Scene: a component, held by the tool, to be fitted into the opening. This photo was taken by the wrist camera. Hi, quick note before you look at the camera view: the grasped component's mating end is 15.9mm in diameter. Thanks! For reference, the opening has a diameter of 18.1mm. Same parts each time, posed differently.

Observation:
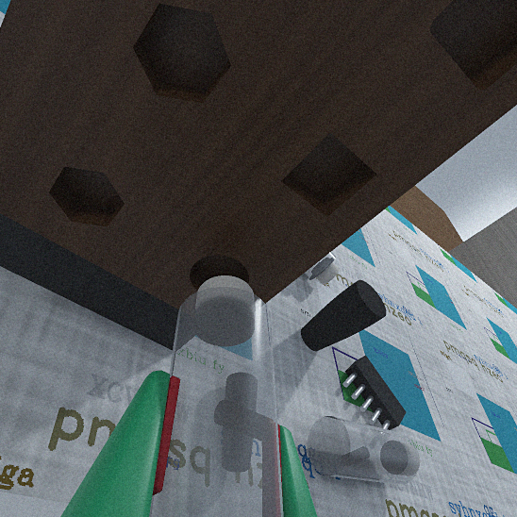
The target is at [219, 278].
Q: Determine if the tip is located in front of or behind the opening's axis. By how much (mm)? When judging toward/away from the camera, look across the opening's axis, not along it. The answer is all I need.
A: 4 mm in front
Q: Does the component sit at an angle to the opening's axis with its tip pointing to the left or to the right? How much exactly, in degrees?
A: 2° left

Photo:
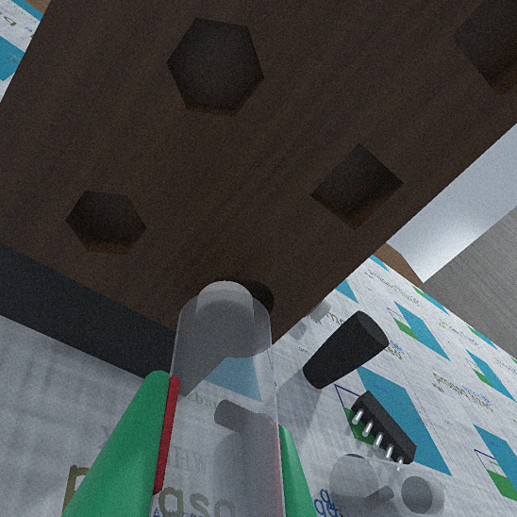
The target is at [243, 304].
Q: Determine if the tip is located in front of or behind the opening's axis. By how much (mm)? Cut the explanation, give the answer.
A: 3 mm in front
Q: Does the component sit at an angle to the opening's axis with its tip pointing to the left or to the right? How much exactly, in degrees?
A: 4° right

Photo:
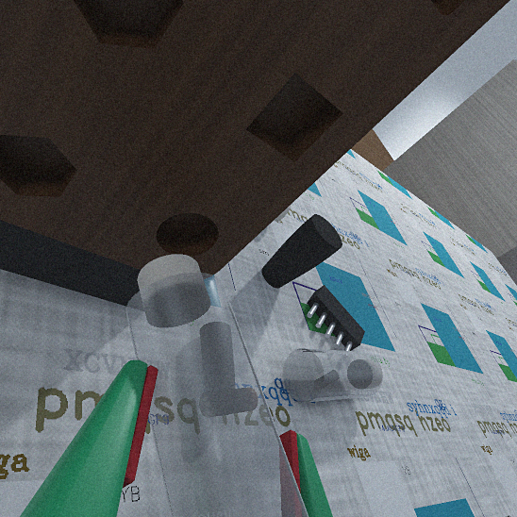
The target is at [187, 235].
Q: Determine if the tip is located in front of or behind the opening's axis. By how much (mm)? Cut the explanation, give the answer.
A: 5 mm in front
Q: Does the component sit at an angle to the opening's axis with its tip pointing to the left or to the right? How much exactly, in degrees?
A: 11° left

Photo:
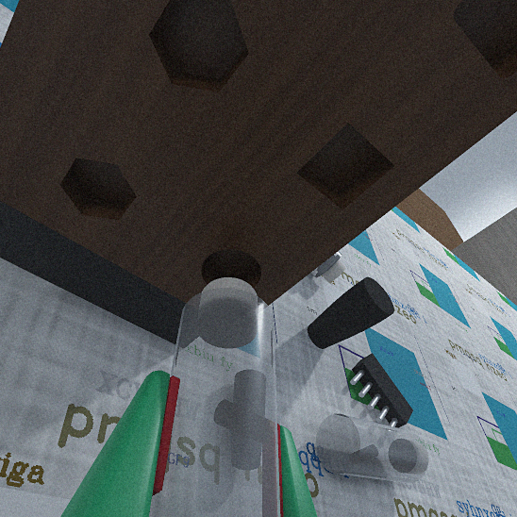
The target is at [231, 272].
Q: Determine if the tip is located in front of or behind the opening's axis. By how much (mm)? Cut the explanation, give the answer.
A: 0 mm
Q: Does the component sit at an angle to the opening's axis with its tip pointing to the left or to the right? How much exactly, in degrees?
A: 0°

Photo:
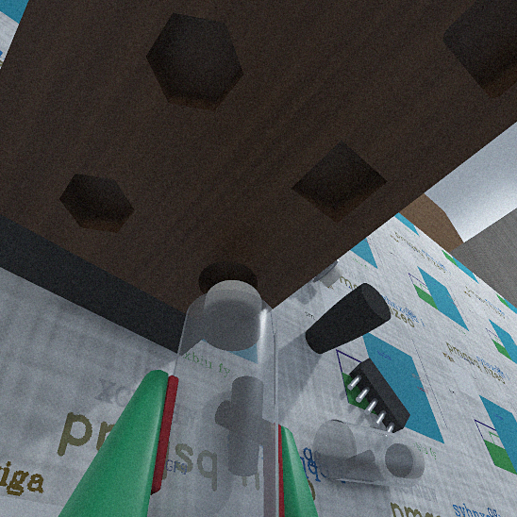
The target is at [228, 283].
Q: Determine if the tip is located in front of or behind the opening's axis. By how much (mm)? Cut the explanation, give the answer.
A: 3 mm in front
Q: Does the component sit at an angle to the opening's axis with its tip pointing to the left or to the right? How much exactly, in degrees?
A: 2° right

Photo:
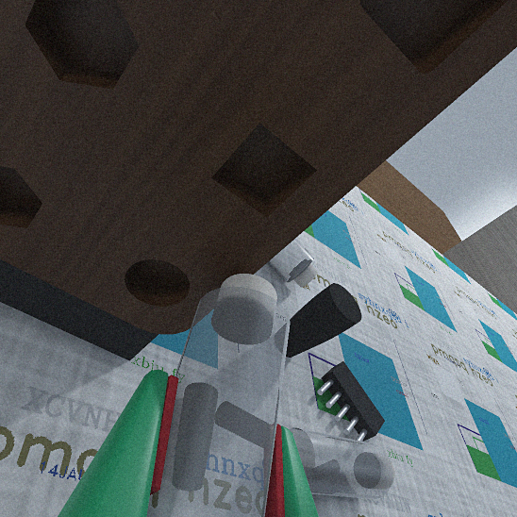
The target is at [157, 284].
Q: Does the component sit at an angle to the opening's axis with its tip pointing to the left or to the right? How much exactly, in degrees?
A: 8° right

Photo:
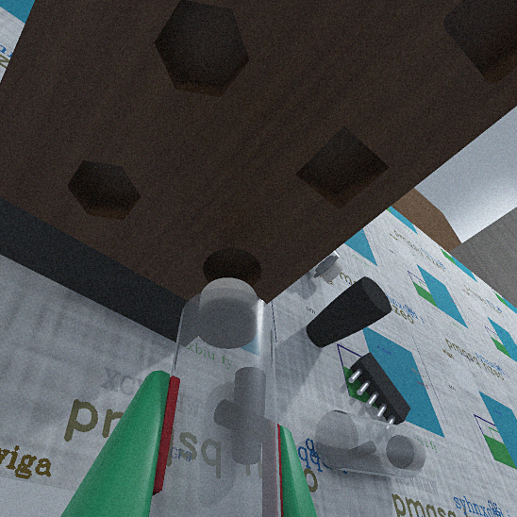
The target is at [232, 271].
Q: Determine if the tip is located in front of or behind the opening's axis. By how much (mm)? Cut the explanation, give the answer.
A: 2 mm in front
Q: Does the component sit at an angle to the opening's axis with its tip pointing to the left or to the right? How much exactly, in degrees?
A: 0°

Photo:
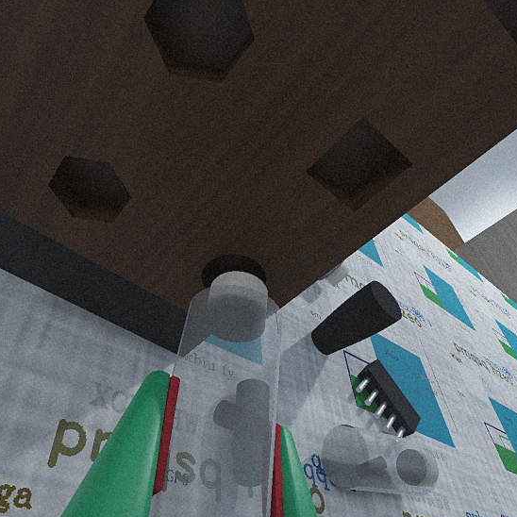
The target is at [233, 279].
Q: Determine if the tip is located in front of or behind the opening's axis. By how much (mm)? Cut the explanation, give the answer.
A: 1 mm behind
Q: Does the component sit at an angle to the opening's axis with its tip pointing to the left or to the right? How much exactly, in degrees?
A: 5° right
